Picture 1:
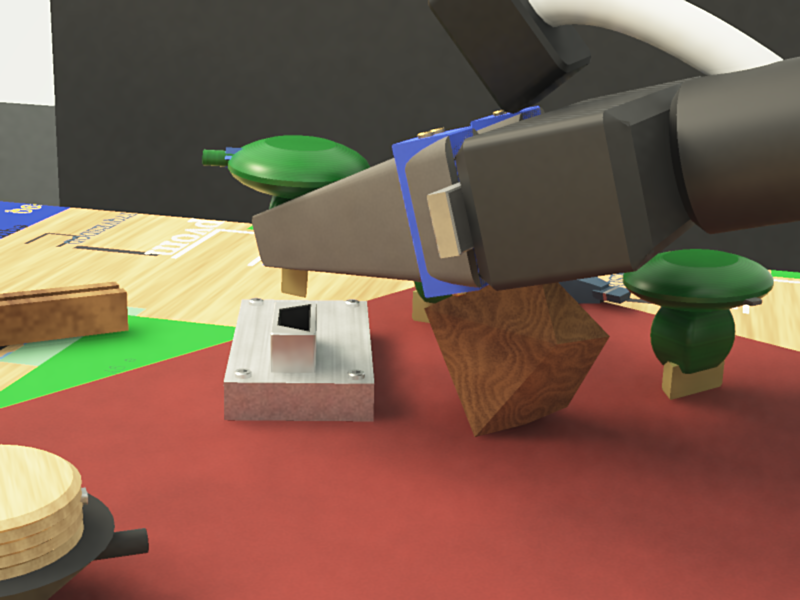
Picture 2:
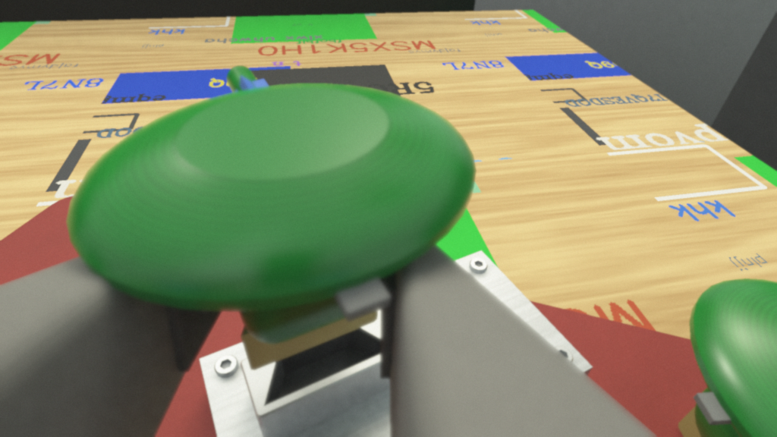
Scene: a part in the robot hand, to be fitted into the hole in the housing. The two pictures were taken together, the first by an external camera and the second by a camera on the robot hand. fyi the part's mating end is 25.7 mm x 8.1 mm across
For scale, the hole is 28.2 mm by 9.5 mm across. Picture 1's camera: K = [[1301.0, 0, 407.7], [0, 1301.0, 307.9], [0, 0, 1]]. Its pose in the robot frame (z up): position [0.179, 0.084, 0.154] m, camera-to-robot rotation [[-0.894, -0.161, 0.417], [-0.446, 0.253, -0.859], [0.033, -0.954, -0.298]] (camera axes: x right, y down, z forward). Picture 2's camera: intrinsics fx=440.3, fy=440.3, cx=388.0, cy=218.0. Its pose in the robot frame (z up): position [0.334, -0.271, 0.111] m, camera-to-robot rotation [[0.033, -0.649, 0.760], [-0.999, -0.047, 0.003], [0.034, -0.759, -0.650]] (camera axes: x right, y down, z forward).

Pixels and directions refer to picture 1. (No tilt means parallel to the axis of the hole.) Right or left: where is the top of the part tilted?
right

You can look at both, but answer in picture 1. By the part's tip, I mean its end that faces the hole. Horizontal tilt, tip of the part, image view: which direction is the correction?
Right

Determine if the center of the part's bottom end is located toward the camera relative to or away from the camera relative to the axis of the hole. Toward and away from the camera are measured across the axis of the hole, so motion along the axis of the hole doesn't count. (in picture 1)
toward

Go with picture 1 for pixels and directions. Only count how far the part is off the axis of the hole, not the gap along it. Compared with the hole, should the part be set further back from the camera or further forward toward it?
Further back
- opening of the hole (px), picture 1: (294, 317)
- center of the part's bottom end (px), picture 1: (294, 286)
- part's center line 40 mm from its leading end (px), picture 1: (299, 162)
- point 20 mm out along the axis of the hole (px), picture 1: (294, 257)
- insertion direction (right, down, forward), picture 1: [-0.03, 0.95, 0.30]
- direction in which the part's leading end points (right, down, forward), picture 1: [-0.07, 0.95, 0.29]
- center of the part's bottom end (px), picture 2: (310, 329)
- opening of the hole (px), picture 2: (324, 355)
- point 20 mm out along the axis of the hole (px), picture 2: (318, 296)
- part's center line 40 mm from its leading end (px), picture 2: (292, 164)
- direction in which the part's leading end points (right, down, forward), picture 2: [-0.06, 0.74, 0.67]
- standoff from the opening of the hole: 10.9 mm
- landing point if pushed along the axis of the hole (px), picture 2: (314, 359)
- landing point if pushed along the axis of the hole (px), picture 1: (294, 319)

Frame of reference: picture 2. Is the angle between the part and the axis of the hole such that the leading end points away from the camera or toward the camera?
away

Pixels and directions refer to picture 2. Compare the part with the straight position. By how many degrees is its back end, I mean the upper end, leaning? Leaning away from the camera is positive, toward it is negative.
-2°
